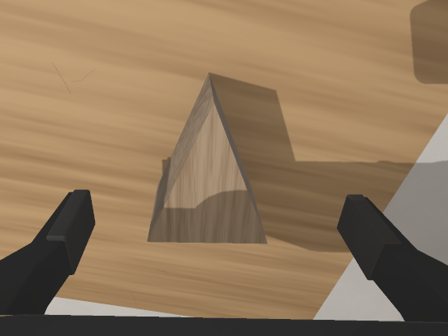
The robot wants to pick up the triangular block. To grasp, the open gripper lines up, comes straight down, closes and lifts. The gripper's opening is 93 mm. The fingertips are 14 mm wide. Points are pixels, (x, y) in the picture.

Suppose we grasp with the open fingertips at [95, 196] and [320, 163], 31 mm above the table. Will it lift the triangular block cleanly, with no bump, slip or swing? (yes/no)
yes
